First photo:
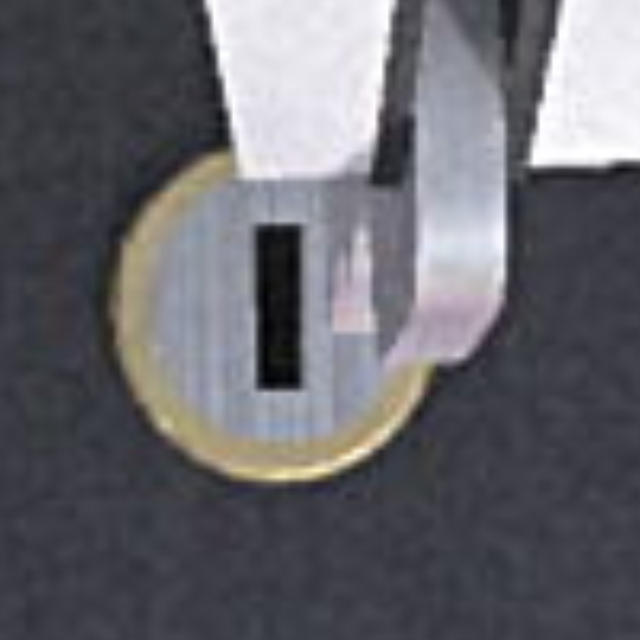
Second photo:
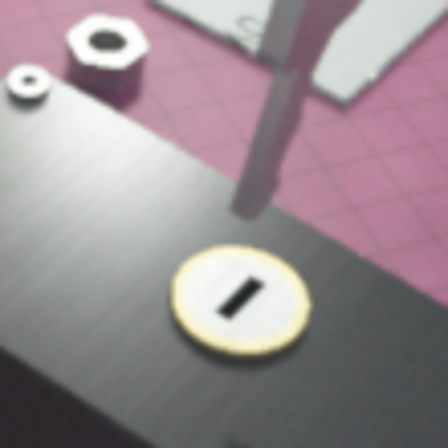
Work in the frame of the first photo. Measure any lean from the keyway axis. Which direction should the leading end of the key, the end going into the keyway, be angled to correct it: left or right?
left

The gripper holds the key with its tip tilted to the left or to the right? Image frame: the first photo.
The tip is tilted to the right.

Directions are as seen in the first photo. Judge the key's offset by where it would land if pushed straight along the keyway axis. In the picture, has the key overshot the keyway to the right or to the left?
It has overshot to the right.

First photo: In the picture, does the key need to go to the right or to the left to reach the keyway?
It needs to go to the left.
